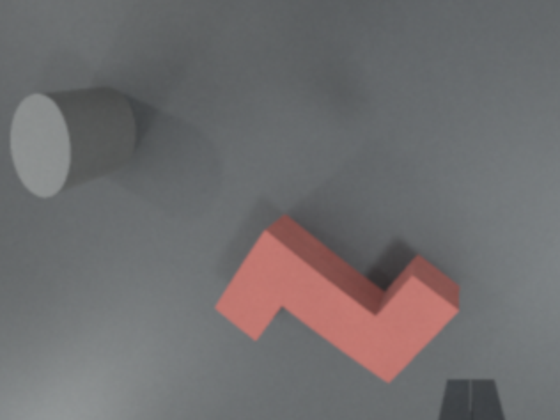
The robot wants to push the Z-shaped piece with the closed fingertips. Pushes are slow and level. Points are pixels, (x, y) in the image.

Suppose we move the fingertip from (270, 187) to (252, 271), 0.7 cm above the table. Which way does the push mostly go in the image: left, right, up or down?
down

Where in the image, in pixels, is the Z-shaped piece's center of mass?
(334, 298)

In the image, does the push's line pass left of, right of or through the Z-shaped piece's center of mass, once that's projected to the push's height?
Left of it

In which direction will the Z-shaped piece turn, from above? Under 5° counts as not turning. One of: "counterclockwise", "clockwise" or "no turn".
counterclockwise
